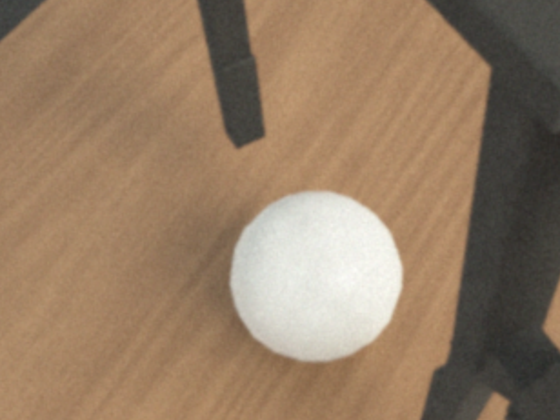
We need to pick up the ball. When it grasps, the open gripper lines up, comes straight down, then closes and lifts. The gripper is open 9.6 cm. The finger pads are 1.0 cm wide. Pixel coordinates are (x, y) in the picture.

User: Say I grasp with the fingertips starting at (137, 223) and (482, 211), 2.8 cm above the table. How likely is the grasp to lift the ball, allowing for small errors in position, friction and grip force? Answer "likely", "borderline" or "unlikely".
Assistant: borderline
